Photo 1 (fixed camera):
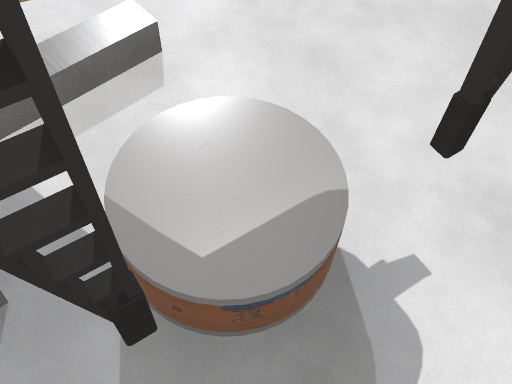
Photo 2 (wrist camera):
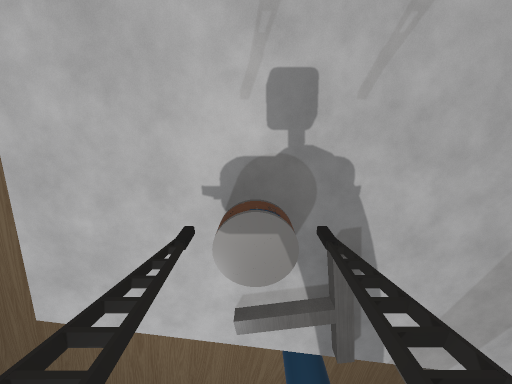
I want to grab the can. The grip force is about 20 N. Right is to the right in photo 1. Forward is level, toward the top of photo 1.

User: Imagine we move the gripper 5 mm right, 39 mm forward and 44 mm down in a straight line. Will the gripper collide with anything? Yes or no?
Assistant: Yes
